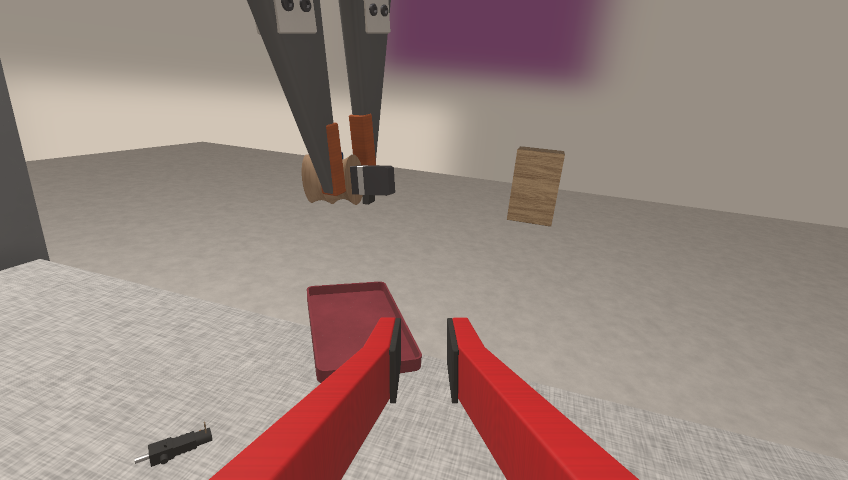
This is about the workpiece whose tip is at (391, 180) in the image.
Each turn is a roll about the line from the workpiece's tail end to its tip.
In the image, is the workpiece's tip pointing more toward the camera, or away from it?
Toward

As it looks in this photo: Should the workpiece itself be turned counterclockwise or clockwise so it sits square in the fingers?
Counterclockwise
